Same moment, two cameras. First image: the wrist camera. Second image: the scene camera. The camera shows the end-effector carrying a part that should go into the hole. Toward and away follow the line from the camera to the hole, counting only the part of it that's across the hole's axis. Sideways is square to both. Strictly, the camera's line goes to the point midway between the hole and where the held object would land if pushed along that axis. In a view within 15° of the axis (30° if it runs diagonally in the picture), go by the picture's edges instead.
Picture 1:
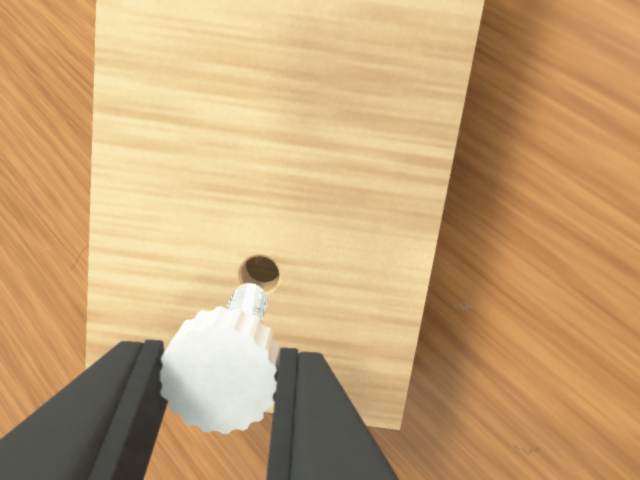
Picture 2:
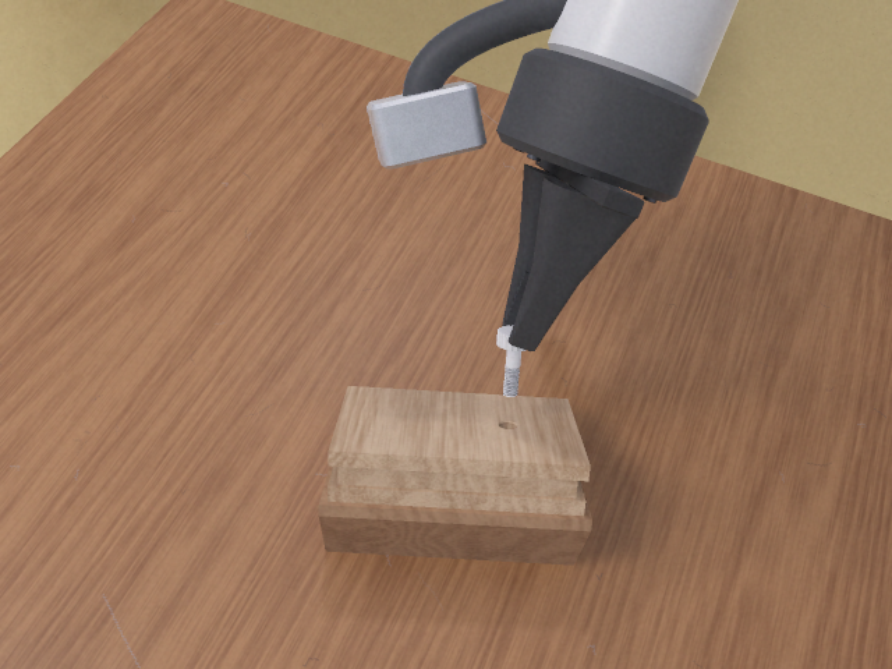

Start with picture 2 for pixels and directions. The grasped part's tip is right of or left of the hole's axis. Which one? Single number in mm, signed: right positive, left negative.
-0.3
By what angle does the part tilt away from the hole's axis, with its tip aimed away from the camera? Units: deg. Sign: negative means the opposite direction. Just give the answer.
0
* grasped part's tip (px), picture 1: (249, 299)
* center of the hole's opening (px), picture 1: (259, 275)
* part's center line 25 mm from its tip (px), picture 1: (220, 374)
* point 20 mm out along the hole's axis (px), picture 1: (243, 317)
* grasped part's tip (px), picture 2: (510, 394)
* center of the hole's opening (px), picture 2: (508, 425)
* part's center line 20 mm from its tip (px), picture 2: (514, 347)
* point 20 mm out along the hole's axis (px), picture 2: (512, 379)
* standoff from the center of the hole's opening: 13.3 mm
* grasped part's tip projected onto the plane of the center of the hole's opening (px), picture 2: (507, 425)
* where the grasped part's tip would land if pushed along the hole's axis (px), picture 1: (260, 273)
